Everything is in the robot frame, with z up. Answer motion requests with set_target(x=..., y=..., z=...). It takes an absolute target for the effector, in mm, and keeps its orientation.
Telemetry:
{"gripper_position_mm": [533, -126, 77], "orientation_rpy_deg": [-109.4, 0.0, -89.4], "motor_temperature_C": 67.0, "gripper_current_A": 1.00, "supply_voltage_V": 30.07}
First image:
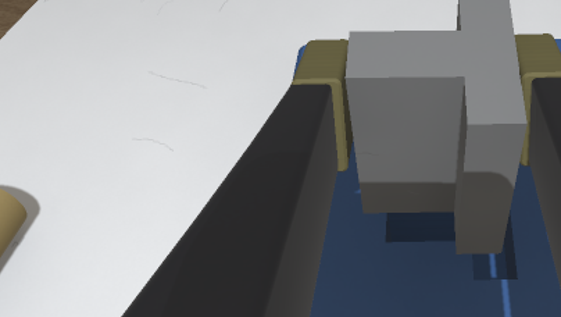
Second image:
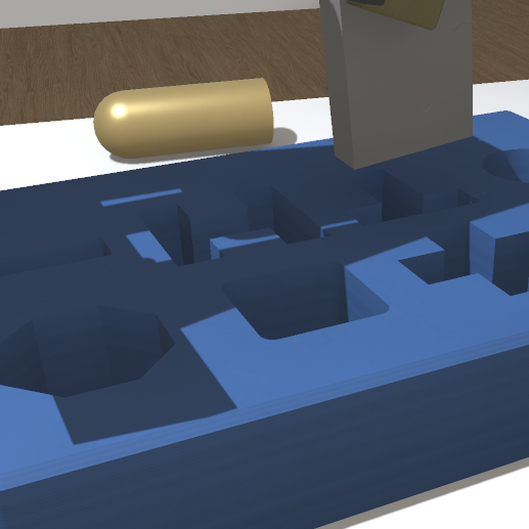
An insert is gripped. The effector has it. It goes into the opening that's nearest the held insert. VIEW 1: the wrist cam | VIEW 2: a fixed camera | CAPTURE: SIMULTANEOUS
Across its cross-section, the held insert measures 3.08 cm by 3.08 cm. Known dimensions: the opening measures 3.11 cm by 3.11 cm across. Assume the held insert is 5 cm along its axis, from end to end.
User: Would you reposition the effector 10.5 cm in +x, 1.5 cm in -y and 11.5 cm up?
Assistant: set_target(x=638, y=-141, z=192)
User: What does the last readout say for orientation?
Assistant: [-109.4, 0.0, -89.4]
